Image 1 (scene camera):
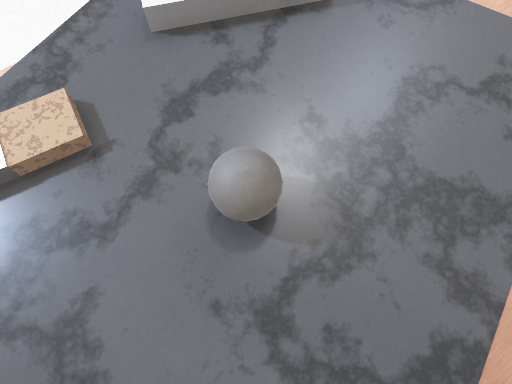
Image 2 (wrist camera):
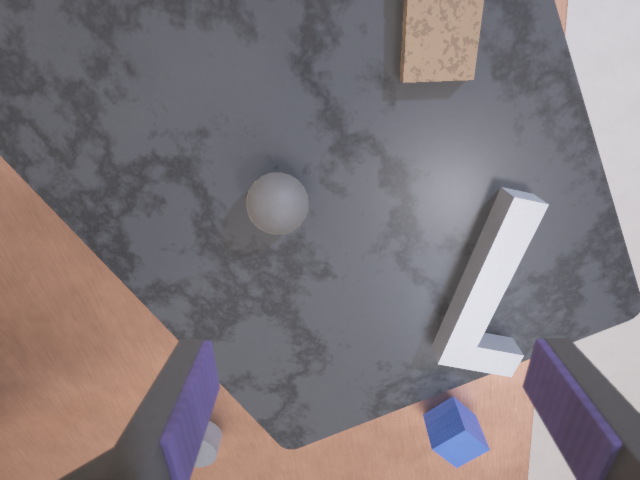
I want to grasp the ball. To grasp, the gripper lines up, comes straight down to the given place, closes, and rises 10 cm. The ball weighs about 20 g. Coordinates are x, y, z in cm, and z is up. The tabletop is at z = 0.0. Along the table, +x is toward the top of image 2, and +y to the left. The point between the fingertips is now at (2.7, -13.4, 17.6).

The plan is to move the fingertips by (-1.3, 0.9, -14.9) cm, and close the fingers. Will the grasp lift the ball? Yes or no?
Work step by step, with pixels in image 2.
Open fingertips: (267, 207) and (397, 205)
Their height above the table: 2.7 cm
Way in: a finger hits the ball at (263, 213).
Answer: No
